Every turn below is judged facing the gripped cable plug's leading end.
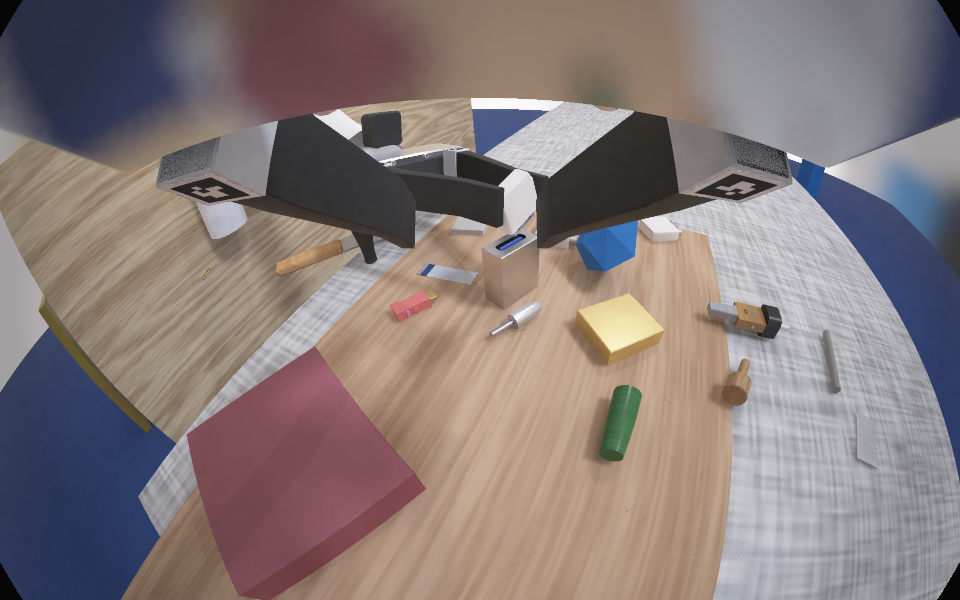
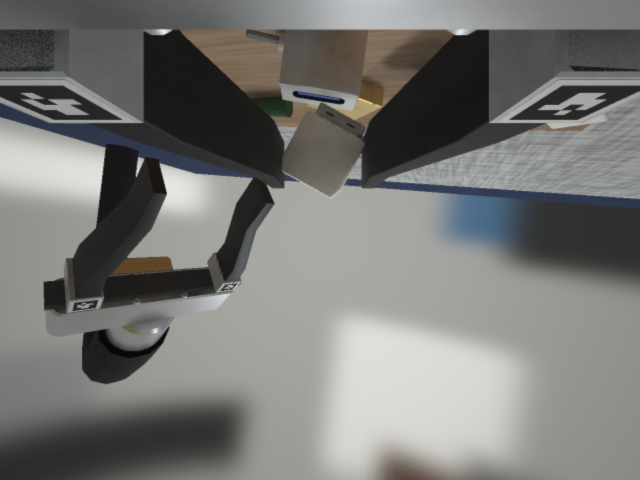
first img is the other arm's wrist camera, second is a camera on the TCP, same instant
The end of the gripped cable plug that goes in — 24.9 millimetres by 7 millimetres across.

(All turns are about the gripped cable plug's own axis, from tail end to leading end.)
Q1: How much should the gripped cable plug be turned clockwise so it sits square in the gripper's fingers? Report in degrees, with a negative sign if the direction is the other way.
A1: -1
